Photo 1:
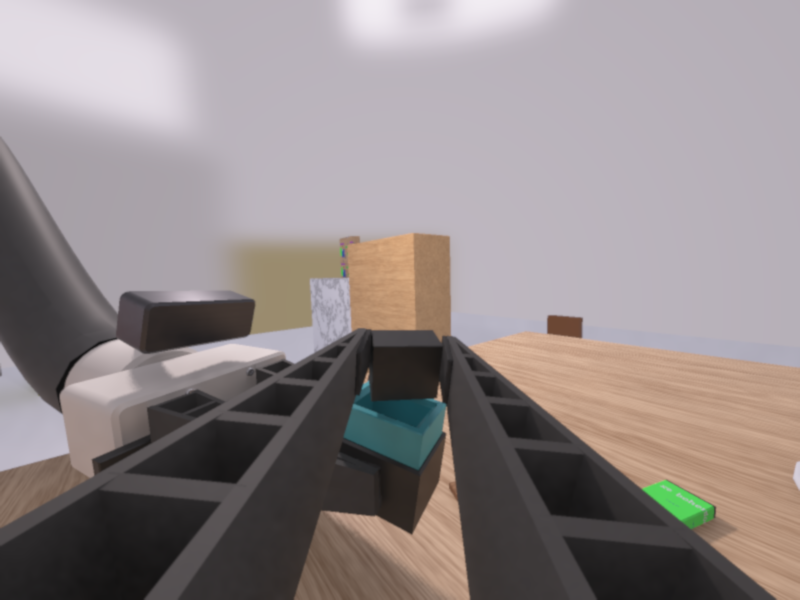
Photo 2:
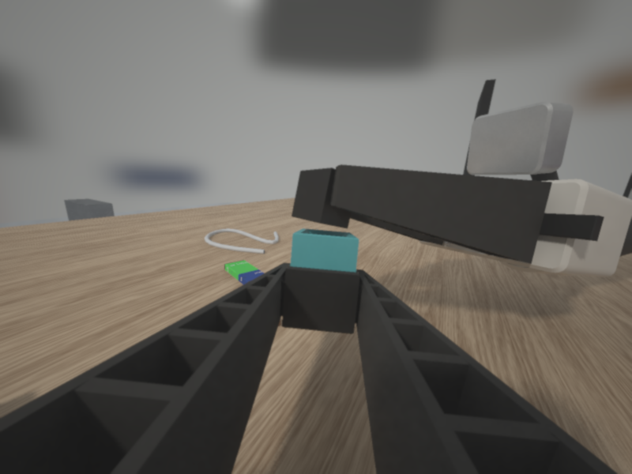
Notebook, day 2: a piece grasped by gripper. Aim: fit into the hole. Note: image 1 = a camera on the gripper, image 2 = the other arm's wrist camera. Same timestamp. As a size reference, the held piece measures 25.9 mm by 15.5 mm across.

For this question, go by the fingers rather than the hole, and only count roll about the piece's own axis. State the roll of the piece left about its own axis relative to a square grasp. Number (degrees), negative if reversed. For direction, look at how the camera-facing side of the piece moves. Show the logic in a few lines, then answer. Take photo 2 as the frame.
Across its leading end, its midline runs from (304, 219) to (330, 224)
Square in the fingers, that would run from (302, 219) to (332, 225)
So it's rolled about 12° right
So: -12
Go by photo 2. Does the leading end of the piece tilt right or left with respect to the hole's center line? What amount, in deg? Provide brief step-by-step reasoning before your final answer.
Leading end at (317, 222)
20 mm back along its center line: (326, 180)
If it were straight, that would be at (321, 179)
The difference has a component of 5.2 px right
At about 2.14 px/mm, that's 5.2 / 2.14 = 2.4 mm
Its rear end leans asin(2.4 / 20) = 7° that way, so its leading end points left
So: 7 degrees left
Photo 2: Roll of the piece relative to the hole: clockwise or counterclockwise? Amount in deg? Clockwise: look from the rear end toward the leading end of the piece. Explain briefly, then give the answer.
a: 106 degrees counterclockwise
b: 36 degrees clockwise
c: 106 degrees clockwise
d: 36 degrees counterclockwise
Across its leading end, its midline runs from (304, 219) to (330, 224)
Matched to the hole, that would run from (302, 219) to (333, 225)
So it's rolled about 36° counterclockwise
So: d
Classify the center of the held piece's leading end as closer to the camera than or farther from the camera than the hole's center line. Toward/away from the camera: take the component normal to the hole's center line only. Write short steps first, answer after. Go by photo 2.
Photo 2: leading end at (317, 222), hole at (326, 232)
Photo 1: leading end at (401, 389), hole at (393, 402)
Let g be the gap along the axis, d the offset away from photo 2's camera, and s the offset to the right in photo 2
s ≈ -4.3 mm
In photo 2 it looks 4.5 mm out along the axis: 1.0 g + 0.07 d = 4.5
In photo 1 it looks 2.9 mm across the axis (right is positive): 0.92 d - 0.4 s = 2.9
Solving: g = 4.4 mm, d = 1.3 mm
So: farther
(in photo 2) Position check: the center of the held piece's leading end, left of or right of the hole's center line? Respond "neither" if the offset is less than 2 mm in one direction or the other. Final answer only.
left
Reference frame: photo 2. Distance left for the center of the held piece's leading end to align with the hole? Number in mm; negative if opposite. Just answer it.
-4.3
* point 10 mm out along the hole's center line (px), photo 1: (395, 379)
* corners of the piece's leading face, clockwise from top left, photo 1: (368, 379), (427, 378), (437, 399), (371, 401)
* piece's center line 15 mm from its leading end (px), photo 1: (404, 356)
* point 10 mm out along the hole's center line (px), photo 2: (328, 211)
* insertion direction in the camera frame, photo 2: [-0.08, 0.99, 0.11]
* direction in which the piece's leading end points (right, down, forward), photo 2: [-0.20, 0.97, 0.09]
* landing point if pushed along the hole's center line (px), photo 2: (317, 231)
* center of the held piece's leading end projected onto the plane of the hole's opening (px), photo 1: (400, 398)
